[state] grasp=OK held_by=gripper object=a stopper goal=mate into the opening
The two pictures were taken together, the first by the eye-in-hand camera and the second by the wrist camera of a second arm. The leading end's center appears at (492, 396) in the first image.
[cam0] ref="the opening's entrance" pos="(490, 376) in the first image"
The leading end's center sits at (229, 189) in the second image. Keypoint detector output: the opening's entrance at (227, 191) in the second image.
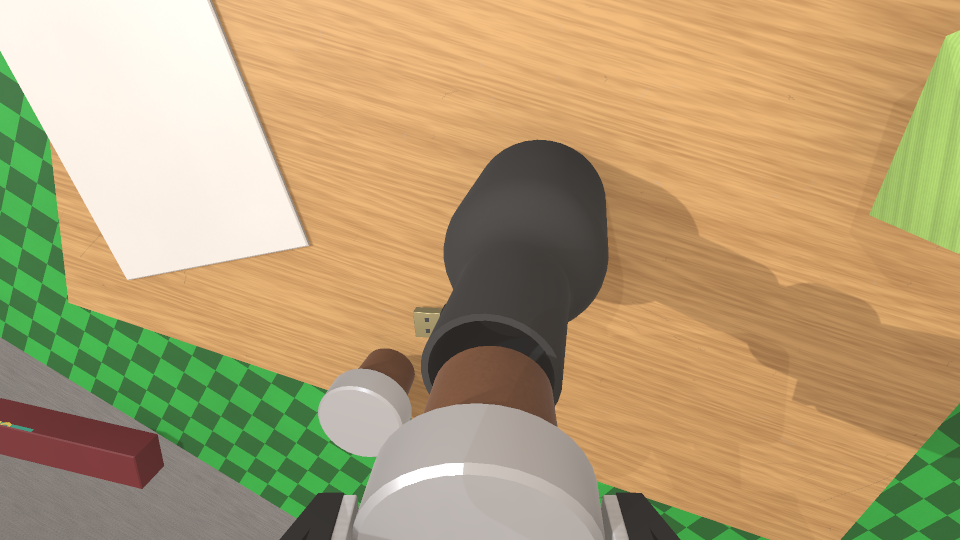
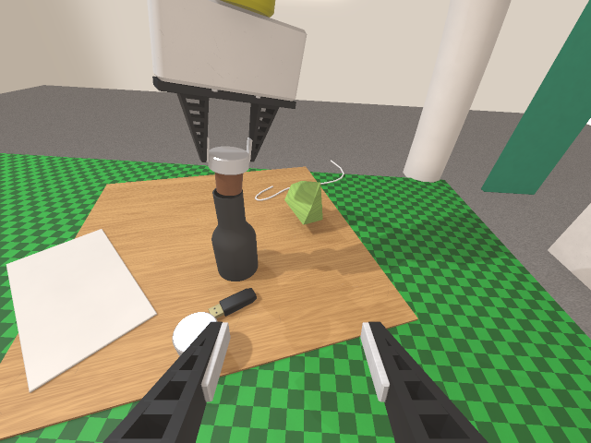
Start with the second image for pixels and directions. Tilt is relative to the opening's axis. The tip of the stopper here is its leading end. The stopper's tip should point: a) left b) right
b

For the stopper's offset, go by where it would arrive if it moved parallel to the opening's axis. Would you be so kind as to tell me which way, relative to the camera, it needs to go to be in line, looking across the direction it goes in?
Away from the camera

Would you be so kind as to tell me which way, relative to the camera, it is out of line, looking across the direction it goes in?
Toward the camera

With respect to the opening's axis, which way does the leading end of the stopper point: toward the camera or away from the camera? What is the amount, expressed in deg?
toward, 2°

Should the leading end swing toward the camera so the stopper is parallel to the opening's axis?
no
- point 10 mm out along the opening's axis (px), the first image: (480, 408)
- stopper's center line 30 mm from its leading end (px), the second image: (228, 159)
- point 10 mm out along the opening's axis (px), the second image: (226, 182)
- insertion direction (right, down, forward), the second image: [-0.04, 0.79, 0.61]
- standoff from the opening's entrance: 3 mm
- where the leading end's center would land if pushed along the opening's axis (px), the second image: (229, 192)
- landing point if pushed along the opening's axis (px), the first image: (494, 387)

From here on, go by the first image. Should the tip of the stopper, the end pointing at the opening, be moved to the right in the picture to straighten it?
Yes

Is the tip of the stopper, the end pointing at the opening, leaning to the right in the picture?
No

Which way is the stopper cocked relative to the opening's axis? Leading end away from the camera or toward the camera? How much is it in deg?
away, 1°
